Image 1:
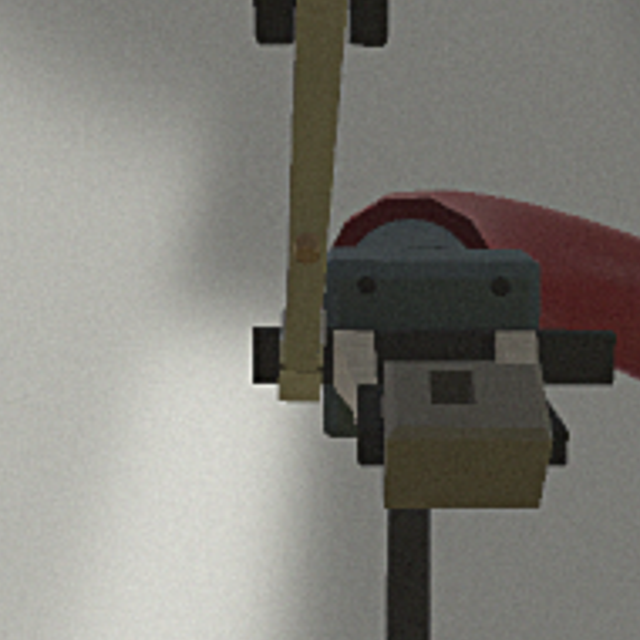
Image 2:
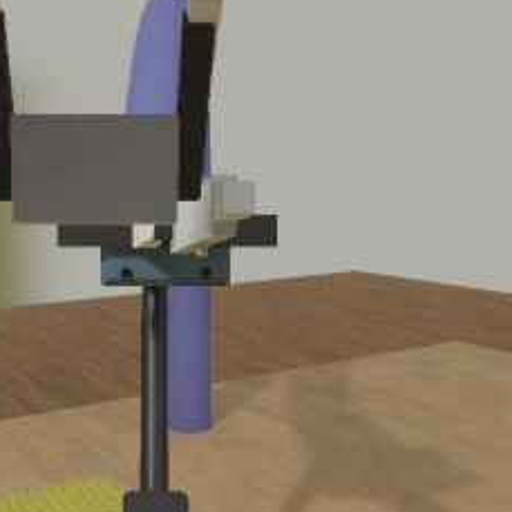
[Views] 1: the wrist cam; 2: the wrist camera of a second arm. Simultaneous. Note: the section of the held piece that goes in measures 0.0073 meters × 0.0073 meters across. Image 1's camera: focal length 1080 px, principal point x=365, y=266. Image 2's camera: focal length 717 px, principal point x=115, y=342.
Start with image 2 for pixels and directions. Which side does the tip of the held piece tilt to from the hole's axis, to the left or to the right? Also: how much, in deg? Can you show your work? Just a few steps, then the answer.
Tip at x=238, y=197
50 mm back along its center line: x=197, y=220
If it were straight, that would be at x=208, y=207
The difference has a component of 10.9 px to the left
At about 3.51 px/mm, that's 10.9 / 3.51 = 3.1 mm
Its rear end leans asin(3.1 / 50) = 4° that way, so its tip points to the right
Answer: Right, 4 deg
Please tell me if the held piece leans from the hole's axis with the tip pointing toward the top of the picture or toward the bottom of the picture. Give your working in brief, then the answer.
Tip at x=238, y=197
50 mm back along its center line: x=197, y=220
If it were straight, that would be at x=208, y=207
The difference has a component of 12.2 px toward the bottom of the picture
At about 3.56 px/mm, that's 12.2 / 3.56 = 3.4 mm
Its rear end leans asin(3.4 / 50) = 4° that way, so its tip points toward the top of the picture
Answer: Up
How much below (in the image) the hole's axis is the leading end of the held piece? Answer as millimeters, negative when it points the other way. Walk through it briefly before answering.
Tip at x=238, y=197, hole at x=110, y=171
Gap along the axis ≈ 5.5 mm
Pushed straight in, it lands at x=242, y=196
Its miss has a component of 24.9 px toward the bottom of the picture
Scale that way ≈ 4.92 px/mm
Offset = 24.9 / 4.92 = 5.1 mm
Answer: 5.1
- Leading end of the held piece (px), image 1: x=299, y=386
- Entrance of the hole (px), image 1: x=452, y=387
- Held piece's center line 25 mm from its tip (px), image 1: x=305, y=290
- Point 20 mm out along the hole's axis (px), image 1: x=460, y=308
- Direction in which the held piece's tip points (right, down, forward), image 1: [-0.08, 0.70, 0.71]
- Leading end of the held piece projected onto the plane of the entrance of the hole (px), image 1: x=300, y=407
